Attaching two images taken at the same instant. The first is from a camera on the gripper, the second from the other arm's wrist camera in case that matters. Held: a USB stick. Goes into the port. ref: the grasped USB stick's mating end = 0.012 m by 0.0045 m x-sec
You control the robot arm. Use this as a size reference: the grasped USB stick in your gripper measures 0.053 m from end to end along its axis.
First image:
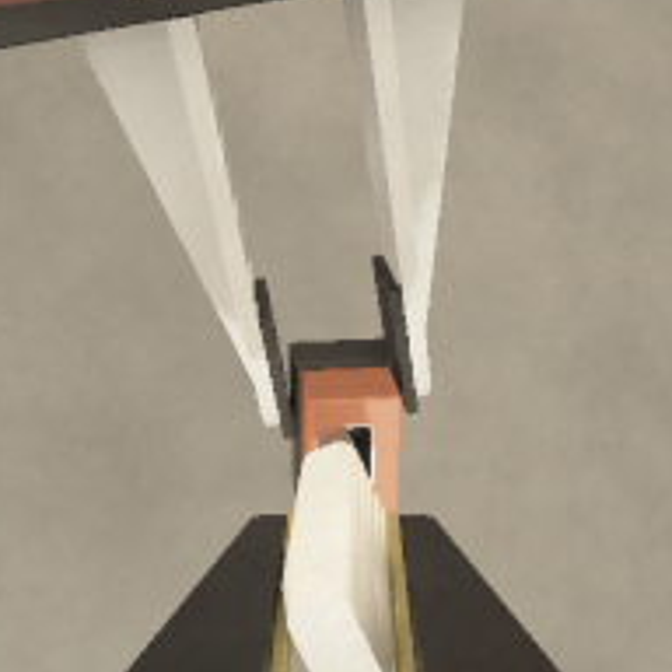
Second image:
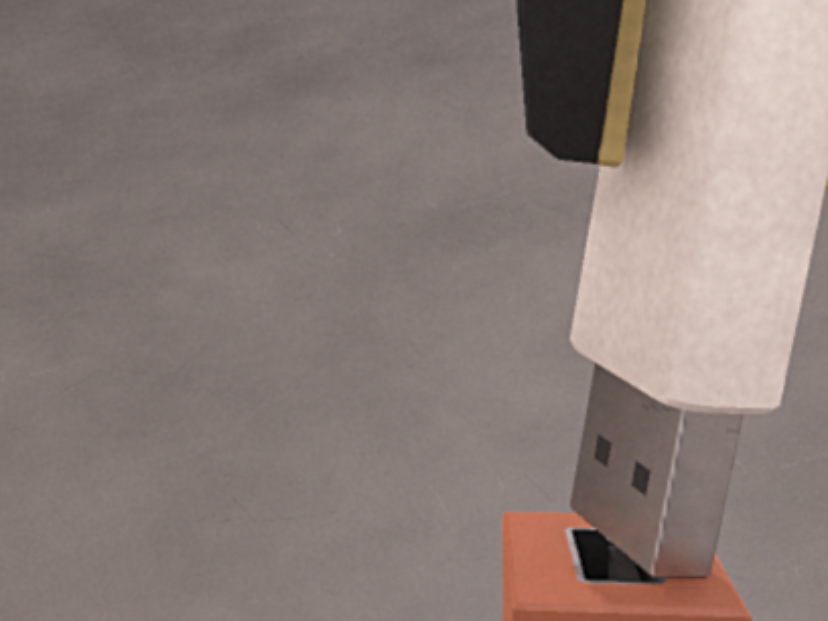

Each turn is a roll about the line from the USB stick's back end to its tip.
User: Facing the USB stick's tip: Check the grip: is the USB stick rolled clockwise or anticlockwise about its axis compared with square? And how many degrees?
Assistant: 23.4° clockwise

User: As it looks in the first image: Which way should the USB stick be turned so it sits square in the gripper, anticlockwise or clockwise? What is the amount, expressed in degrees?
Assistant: 23.4° clockwise

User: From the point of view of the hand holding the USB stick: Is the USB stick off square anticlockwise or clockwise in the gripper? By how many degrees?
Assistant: 23.4° anticlockwise
